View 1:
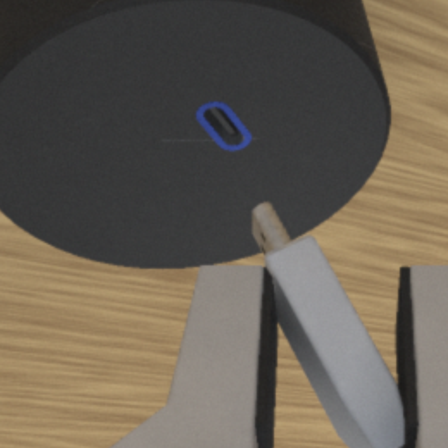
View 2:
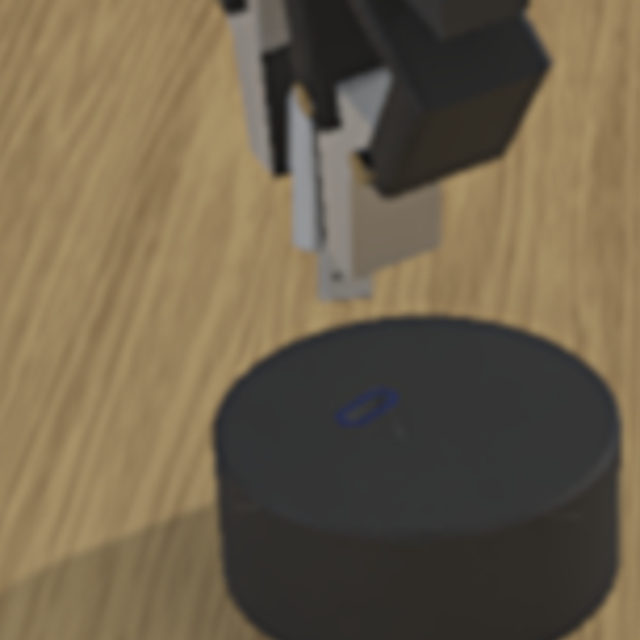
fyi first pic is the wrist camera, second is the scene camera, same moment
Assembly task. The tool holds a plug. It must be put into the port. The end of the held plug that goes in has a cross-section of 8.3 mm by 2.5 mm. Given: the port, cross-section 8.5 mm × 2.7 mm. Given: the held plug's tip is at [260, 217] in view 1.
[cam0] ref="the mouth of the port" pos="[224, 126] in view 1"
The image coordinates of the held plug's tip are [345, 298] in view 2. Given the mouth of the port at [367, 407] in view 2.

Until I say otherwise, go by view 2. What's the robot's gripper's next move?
Tilt the plug's tail end 2° left and 21° to the near side, pivoting on its tip. Turn it 23° counterclockwise, as seen from its tail end. Move the plug 0.002 m right and 0.002 m to the near side. Then guide it straight in.
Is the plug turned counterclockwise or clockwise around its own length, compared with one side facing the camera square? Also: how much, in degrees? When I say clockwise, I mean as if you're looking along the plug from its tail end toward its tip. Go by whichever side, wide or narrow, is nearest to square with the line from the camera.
Hard to tell from this view: somewhere between 18° counterclockwise and 48° counterclockwise. A closer look or another angle would help.
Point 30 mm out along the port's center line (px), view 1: [256, 321]
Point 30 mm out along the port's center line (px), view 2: [358, 213]
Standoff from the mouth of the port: 0.016 m
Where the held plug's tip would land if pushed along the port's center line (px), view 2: [350, 401]
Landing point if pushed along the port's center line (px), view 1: [242, 117]
